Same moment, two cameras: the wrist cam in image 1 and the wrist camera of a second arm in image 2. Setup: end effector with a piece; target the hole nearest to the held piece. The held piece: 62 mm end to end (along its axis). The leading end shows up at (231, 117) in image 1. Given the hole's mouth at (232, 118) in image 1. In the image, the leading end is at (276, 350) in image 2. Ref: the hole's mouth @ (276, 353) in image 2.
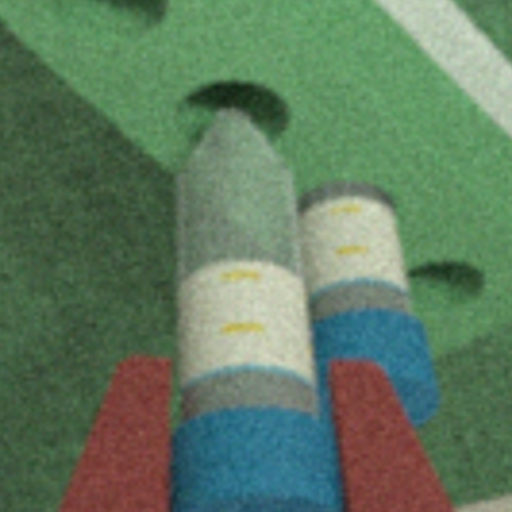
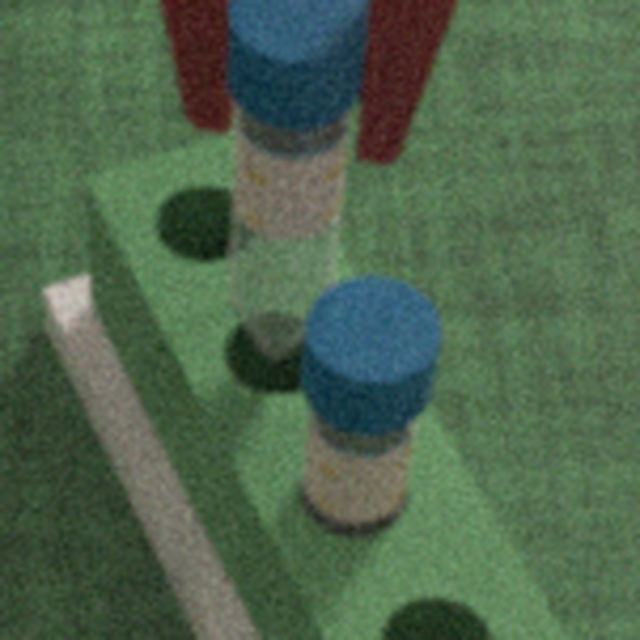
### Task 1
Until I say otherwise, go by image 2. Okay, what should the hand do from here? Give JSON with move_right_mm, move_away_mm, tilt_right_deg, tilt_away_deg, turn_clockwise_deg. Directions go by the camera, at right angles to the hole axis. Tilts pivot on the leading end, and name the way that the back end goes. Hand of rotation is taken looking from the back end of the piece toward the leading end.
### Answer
{"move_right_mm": 0.1, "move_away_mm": -0.4, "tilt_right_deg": 0, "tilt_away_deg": 0, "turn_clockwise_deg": 0}
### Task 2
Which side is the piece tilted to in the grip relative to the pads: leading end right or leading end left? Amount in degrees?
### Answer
Left, 2°
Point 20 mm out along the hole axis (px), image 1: (238, 231)
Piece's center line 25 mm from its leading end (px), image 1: (239, 261)
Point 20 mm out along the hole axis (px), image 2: (282, 256)
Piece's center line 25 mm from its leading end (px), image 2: (284, 227)
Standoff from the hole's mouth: 0.2 mm
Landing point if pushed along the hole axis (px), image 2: (276, 350)
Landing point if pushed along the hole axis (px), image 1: (231, 116)
